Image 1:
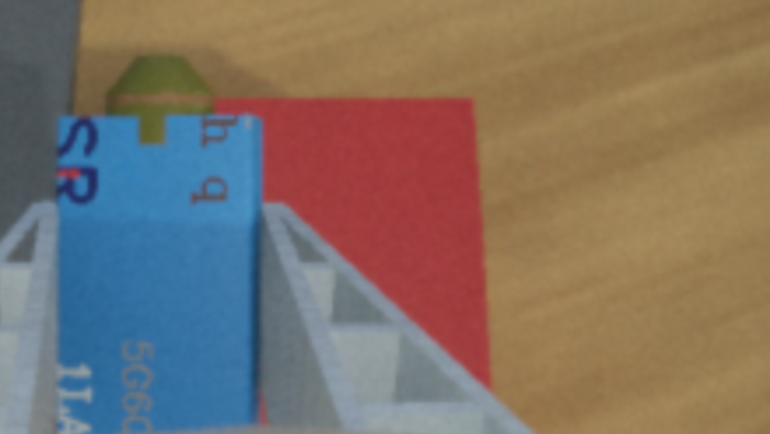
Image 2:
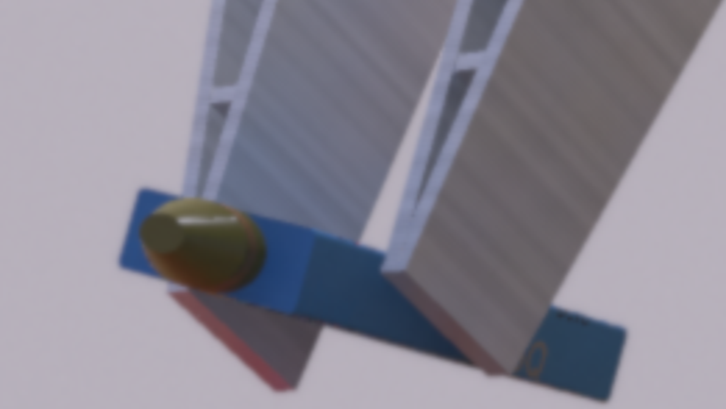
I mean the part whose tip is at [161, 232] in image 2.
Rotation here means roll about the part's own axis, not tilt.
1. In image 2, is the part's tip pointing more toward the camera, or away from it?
toward
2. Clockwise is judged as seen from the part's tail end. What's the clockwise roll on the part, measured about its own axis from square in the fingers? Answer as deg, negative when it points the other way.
-15
